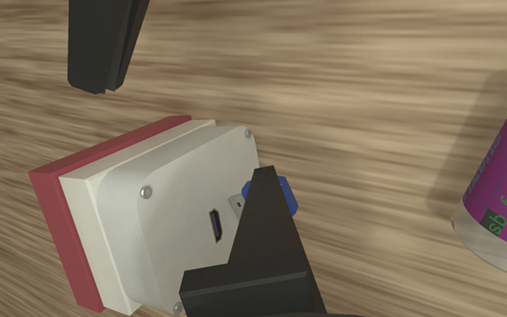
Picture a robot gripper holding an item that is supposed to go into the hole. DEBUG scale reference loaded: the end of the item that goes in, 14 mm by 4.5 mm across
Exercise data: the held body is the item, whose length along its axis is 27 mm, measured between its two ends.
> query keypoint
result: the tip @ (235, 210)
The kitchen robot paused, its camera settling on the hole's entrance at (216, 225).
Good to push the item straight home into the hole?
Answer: Not yet. Swing the item's tail end 20 deg toward the bottom of the picture and 3 deg nearer to the camera, pivoting on its tip. Roll it 4 deg clockwise, as seen from its tail end. Shift the item 8 mm toward the bottom of the picture and 6 mm nearer to the camera. Then guide it straight in.
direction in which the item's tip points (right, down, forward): [-0.86, 0.29, 0.41]
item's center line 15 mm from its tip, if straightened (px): (264, 213)
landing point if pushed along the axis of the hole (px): (226, 209)
